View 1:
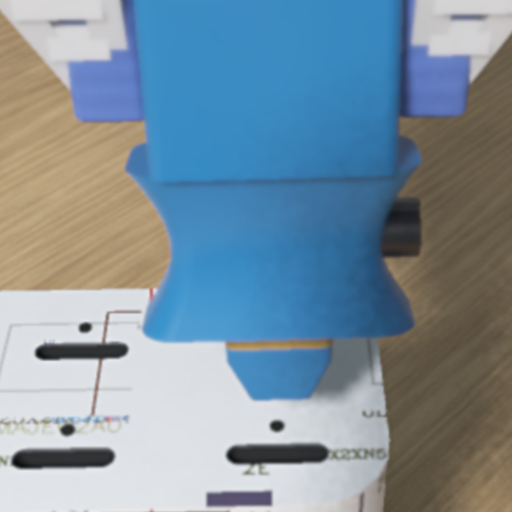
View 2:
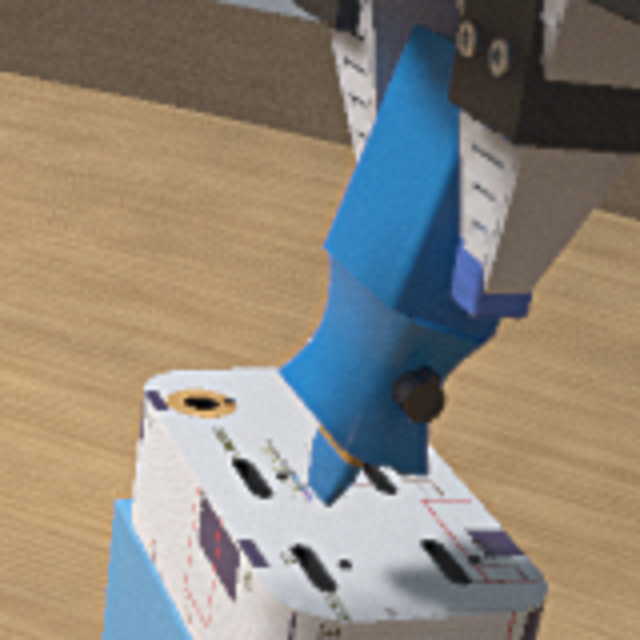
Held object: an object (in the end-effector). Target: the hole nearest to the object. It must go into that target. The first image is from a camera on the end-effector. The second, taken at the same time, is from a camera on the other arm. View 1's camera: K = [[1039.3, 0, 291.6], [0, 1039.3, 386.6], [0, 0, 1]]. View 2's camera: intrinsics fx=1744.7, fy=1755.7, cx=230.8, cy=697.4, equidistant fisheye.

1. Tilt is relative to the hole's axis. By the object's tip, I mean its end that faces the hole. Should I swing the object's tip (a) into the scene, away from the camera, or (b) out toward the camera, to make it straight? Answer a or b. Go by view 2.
a
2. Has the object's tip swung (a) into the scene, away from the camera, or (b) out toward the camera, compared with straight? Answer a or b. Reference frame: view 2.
b
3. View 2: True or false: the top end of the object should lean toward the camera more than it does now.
True
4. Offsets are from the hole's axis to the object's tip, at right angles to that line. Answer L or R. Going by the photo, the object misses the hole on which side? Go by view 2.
L
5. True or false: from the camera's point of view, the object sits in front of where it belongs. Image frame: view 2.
True
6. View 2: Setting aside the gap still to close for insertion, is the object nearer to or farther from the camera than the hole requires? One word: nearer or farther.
nearer
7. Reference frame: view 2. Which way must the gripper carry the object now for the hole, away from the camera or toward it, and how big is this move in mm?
Away from the camera, 1 mm.
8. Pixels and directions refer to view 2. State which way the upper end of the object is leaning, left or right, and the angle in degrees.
Right, 13.7 degrees
